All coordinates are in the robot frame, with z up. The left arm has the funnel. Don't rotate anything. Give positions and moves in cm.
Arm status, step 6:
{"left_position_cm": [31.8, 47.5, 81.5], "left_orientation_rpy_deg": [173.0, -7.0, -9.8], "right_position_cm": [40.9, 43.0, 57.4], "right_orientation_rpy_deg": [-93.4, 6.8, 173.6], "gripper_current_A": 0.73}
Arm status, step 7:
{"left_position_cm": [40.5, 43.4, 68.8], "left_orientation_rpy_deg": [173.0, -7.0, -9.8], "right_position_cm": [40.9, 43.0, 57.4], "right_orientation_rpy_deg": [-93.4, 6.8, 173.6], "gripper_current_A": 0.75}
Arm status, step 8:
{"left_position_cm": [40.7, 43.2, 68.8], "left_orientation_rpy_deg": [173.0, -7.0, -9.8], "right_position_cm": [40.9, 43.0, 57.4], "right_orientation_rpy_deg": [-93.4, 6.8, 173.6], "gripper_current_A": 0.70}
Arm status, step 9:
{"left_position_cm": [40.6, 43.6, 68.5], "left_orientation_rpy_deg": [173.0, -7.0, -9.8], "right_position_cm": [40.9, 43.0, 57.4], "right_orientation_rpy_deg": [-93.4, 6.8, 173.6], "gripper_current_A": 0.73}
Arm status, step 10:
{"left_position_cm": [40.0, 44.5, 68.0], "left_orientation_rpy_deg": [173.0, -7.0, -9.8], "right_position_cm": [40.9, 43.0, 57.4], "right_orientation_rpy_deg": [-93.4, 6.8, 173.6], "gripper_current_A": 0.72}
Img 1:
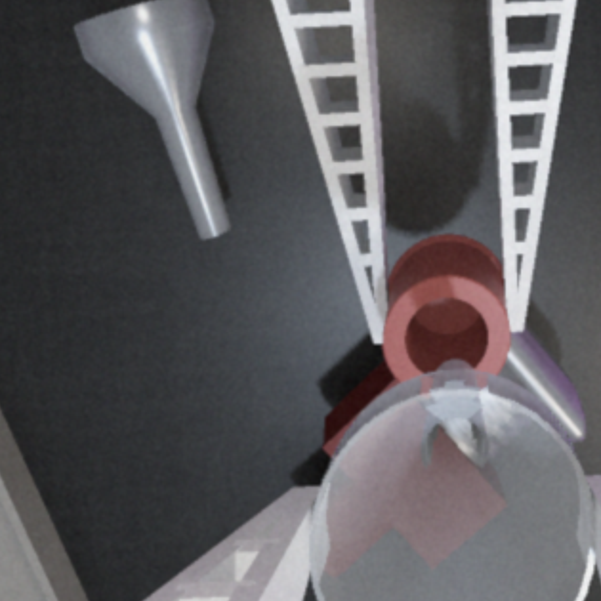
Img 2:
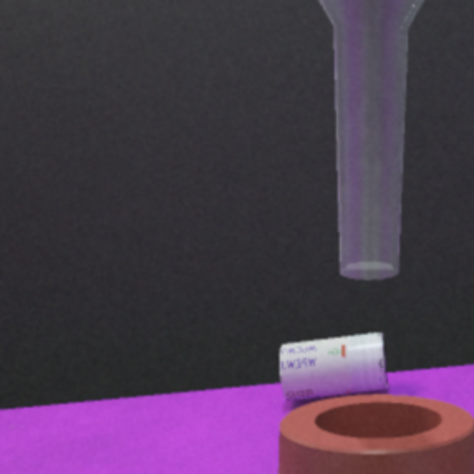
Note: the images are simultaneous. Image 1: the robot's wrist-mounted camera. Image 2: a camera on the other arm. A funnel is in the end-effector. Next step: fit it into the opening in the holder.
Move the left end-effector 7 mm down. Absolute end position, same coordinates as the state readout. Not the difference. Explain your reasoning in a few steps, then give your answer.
Now at [40.0, 44.5, 68.0]
Move by [0.0, 0.0, -0.7]
x: 40.0 + 0.0 = 40.0
y: 44.5 + 0.0 = 44.5
z: 68.0 - 0.7 = 67.3
=> [40.0, 44.5, 67.3]
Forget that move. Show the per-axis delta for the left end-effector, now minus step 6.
[8.2, -3.0, -13.5]
